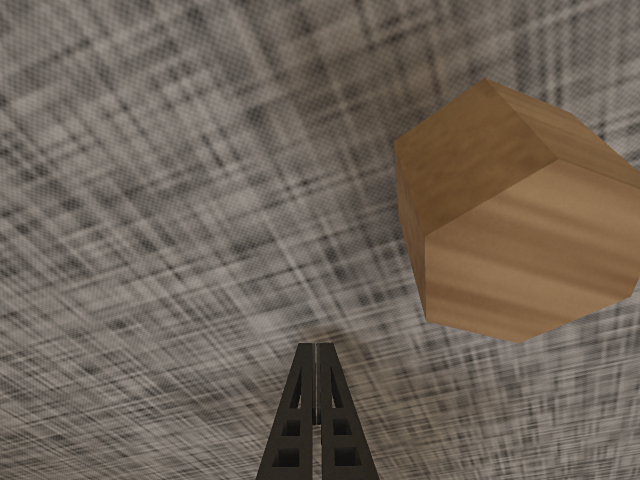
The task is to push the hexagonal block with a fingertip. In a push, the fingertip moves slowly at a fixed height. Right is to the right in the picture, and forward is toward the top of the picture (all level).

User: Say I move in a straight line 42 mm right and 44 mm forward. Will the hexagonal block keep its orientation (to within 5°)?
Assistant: No
